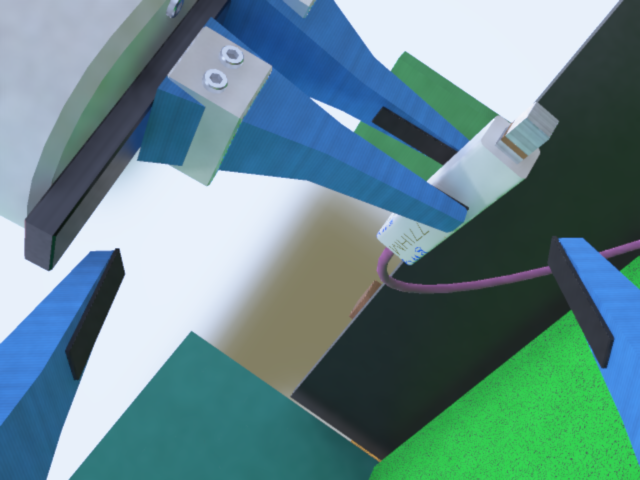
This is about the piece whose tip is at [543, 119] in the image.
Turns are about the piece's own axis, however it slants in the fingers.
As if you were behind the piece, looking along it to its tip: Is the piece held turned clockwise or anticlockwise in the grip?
anticlockwise
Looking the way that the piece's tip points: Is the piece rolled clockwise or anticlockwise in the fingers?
anticlockwise
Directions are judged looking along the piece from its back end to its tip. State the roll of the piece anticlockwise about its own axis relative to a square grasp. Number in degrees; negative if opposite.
11.7
